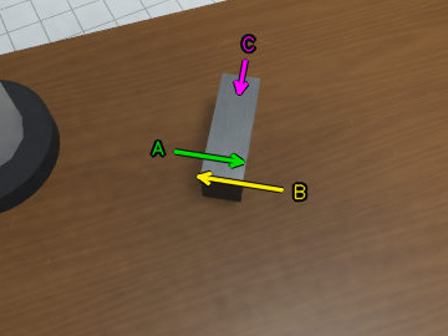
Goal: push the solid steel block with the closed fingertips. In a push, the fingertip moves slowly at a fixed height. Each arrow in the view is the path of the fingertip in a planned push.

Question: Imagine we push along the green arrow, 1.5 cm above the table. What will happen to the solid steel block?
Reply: It slides, and turns counterclockwise by about 35° (seen from above).
